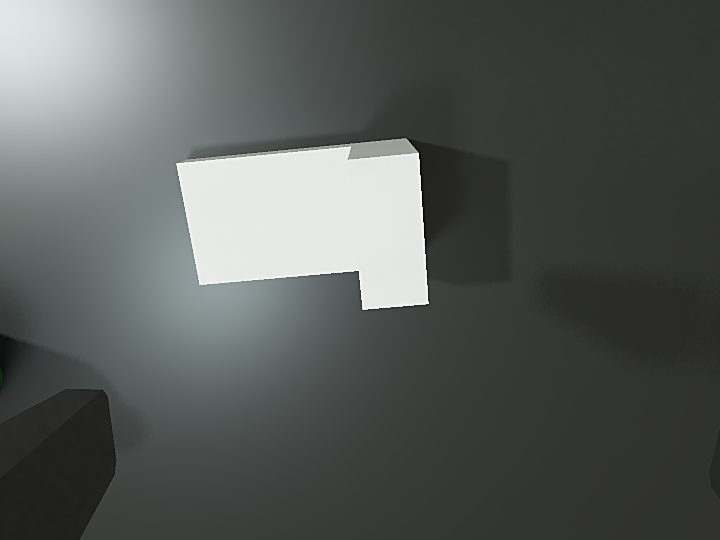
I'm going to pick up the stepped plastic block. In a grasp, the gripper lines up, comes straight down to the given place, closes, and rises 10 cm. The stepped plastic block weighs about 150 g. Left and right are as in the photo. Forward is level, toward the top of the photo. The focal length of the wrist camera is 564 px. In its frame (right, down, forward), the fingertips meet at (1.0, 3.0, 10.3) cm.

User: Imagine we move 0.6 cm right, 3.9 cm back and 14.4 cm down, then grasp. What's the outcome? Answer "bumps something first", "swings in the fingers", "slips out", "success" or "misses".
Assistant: misses
